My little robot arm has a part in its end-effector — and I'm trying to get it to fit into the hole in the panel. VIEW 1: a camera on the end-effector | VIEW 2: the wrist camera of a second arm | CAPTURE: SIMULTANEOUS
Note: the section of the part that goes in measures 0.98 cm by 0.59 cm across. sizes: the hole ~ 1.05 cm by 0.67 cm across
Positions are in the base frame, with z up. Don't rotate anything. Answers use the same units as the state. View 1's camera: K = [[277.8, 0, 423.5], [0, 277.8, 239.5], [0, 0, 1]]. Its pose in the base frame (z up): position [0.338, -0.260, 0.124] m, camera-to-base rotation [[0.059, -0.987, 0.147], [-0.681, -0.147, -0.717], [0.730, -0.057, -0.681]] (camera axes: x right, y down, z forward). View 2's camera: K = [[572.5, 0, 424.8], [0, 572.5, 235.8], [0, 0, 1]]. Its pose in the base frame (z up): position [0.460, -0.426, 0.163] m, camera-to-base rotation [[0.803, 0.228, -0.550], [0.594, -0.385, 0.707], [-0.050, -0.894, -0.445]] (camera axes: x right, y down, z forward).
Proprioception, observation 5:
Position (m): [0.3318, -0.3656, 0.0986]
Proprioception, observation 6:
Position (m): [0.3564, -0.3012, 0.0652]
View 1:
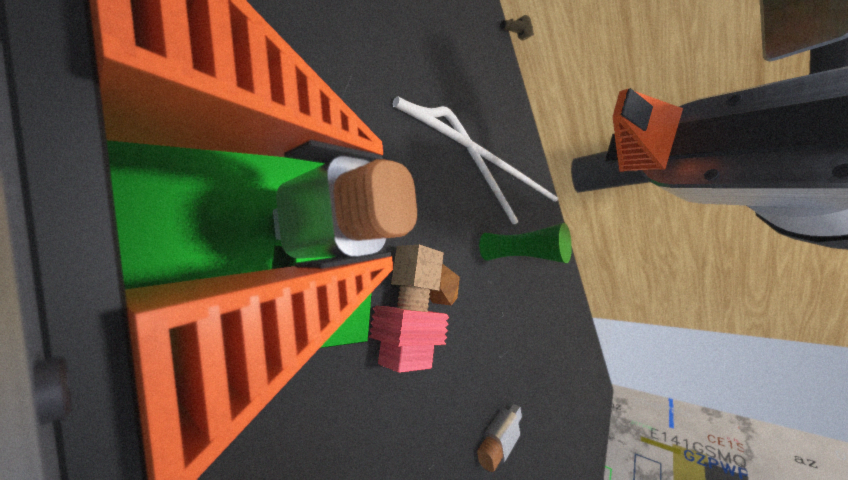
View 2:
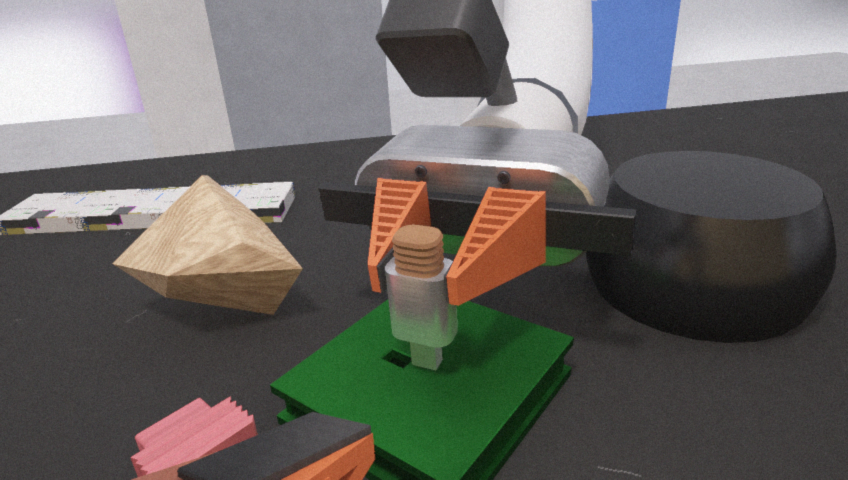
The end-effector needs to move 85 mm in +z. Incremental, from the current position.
[0.0000, 0.0000, 0.0850]
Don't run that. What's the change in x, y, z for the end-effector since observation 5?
[0.0246, 0.0644, -0.0334]
